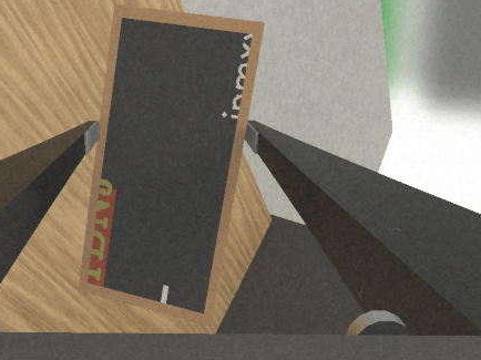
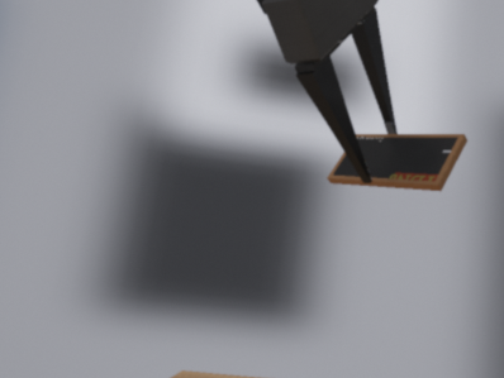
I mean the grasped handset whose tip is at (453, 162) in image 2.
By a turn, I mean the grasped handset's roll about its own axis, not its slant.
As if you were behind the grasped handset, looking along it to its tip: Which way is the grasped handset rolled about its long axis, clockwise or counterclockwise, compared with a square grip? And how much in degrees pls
clockwise, 10.7°

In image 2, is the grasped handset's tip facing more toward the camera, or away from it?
toward

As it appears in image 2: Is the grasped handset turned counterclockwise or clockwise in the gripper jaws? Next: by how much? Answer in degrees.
counterclockwise, 10.7°

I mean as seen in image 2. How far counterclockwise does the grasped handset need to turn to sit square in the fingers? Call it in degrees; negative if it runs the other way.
-10.7
